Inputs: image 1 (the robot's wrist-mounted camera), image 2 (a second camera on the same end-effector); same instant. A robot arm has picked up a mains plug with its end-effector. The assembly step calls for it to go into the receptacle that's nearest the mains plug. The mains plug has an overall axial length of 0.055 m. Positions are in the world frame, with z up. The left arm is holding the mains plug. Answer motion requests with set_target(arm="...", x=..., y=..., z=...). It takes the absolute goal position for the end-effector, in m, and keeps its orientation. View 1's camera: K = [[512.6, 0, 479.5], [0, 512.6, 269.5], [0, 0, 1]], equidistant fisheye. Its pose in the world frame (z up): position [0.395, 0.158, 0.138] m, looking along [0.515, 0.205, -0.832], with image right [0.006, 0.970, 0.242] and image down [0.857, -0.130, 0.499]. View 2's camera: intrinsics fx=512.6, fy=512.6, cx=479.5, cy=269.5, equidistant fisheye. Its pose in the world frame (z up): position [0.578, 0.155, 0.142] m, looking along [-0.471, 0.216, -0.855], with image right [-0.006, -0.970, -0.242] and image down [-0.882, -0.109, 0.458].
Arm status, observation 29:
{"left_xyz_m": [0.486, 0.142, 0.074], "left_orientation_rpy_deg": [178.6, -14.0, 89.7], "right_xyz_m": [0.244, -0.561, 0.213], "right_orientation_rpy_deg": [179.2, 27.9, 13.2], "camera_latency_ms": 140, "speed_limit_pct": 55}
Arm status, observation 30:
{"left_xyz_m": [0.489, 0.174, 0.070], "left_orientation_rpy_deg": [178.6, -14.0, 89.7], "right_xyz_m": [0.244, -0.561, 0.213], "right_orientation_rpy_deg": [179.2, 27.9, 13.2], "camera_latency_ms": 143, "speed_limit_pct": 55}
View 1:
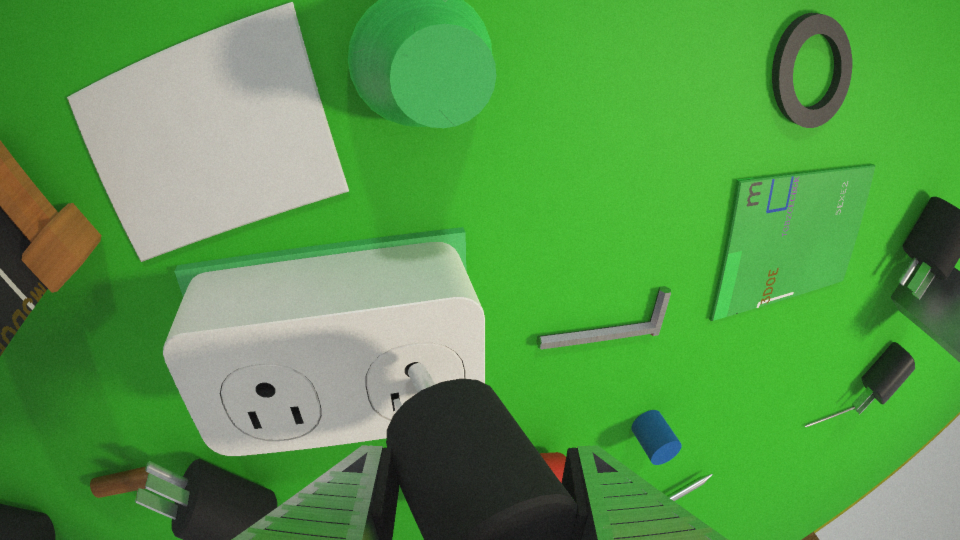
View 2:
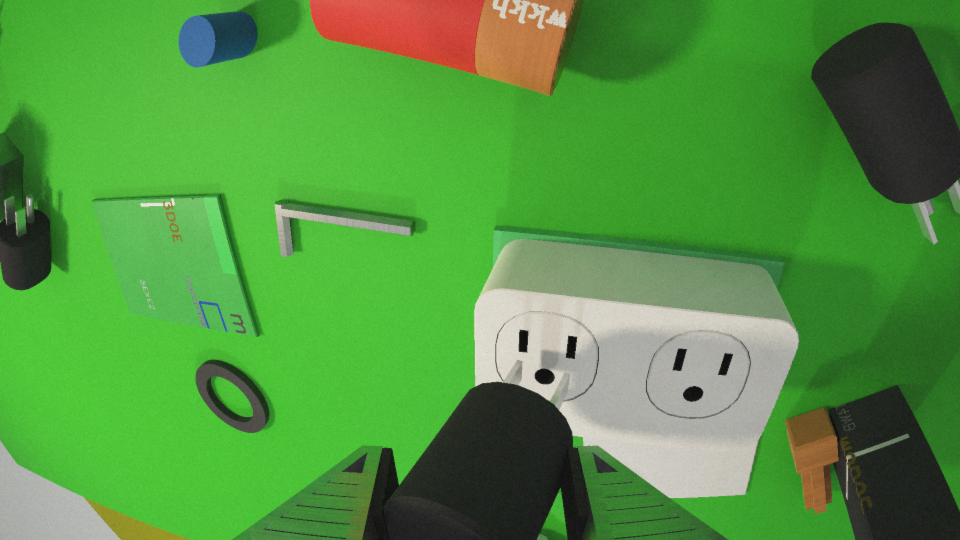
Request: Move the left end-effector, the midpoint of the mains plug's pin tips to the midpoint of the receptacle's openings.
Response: set_target(arm="left", x=0.494, y=0.174, z=0.064)
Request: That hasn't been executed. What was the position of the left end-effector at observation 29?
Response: [0.486, 0.142, 0.074]
